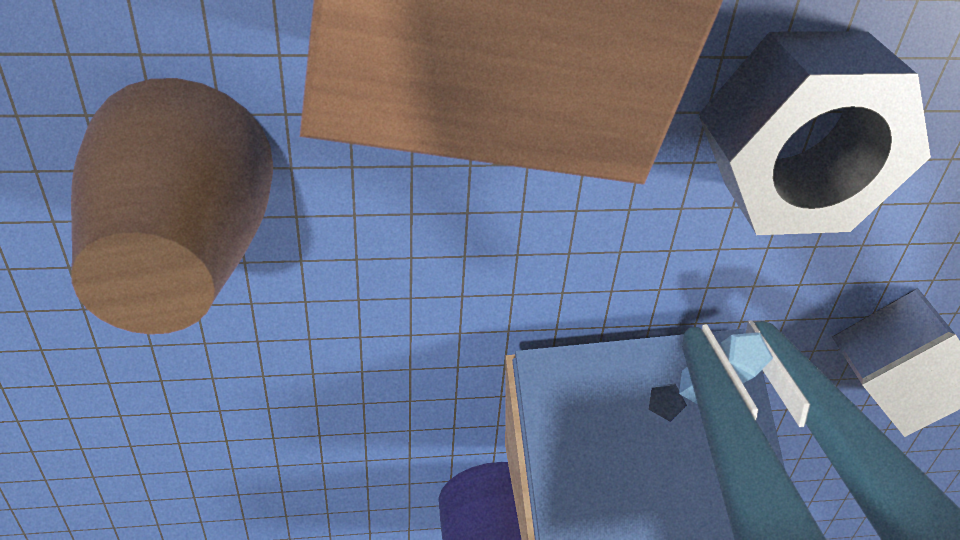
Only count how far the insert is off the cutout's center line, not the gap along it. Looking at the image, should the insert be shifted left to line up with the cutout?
No

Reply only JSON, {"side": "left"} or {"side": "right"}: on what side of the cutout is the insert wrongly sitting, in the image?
{"side": "left"}

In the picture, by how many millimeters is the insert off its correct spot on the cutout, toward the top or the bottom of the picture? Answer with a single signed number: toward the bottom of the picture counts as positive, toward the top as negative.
+1.2 mm

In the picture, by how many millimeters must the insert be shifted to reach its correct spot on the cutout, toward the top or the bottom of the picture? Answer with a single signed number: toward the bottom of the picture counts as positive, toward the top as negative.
-1.2 mm
